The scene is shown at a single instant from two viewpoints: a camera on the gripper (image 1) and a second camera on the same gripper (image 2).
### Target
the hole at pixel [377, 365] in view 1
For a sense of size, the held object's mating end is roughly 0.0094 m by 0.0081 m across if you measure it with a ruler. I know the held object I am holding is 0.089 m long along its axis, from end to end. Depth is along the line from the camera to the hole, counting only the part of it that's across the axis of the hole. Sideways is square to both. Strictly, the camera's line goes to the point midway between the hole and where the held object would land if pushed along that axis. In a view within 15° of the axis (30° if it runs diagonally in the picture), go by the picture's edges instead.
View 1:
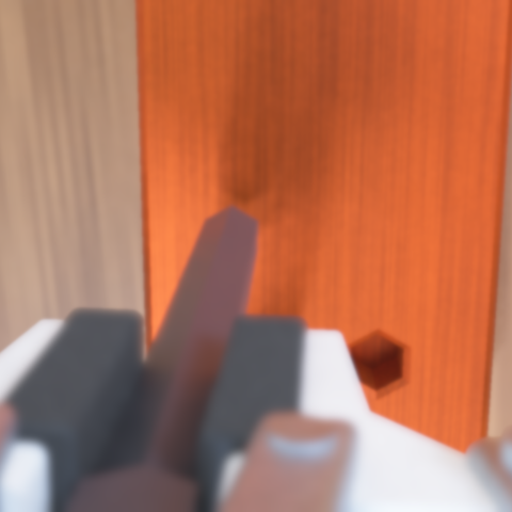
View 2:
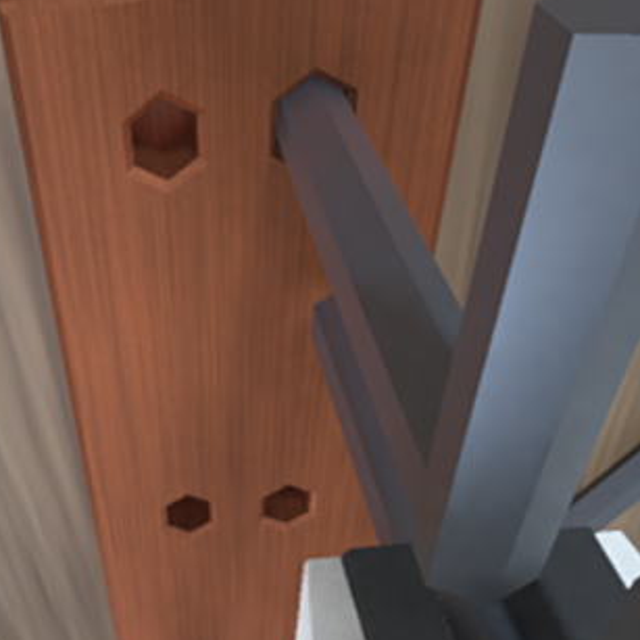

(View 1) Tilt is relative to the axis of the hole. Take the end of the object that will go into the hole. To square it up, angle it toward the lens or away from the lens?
Away from the lens

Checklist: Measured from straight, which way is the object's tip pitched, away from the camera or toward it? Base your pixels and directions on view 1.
The tip is pitched 2.0° toward the camera.

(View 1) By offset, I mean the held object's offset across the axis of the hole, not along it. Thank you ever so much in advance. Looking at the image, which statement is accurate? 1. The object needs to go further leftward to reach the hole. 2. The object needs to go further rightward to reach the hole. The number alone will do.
2

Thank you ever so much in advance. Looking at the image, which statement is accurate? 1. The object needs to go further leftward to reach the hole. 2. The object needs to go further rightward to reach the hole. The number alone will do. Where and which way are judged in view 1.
2

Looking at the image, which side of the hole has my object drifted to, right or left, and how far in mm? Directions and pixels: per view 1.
Left, 23.2 mm

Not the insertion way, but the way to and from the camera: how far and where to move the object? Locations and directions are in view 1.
23.7 mm farther from the camera
